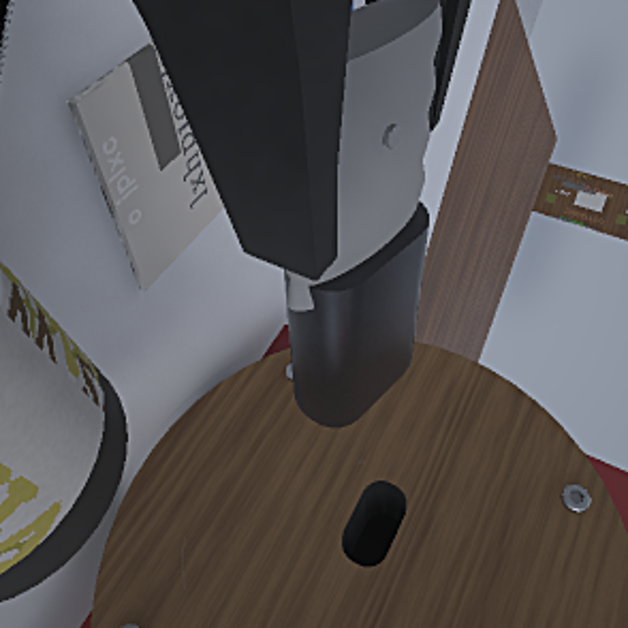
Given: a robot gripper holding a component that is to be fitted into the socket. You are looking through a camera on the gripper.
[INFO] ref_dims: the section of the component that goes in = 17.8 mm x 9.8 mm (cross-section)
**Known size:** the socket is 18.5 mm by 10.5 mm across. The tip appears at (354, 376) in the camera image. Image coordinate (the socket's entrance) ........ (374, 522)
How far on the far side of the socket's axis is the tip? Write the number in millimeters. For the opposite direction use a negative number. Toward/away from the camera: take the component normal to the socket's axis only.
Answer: -2
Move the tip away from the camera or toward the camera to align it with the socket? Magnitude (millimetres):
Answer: away, 2 mm
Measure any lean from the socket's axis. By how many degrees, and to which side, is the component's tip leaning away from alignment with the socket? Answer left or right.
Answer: 4 degrees, left
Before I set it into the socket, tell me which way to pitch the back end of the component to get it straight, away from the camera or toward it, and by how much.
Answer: Toward the camera by 6°
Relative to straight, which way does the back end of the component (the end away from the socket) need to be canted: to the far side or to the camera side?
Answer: Camera side
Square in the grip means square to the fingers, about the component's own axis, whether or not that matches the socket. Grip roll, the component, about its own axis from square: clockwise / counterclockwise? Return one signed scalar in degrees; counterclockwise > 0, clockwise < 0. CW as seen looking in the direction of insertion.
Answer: -14
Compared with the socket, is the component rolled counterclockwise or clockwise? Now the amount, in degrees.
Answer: clockwise, 14°
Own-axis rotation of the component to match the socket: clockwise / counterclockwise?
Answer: counterclockwise
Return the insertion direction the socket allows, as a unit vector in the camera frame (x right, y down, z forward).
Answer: [0.06, 0.65, 0.76]
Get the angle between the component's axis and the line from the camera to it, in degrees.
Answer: 35°
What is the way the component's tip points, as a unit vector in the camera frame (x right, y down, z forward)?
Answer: [0.00, 0.73, 0.69]
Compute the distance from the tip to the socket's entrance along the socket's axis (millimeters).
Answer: 70 mm
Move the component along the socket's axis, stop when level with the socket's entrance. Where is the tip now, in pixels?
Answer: (368, 533)
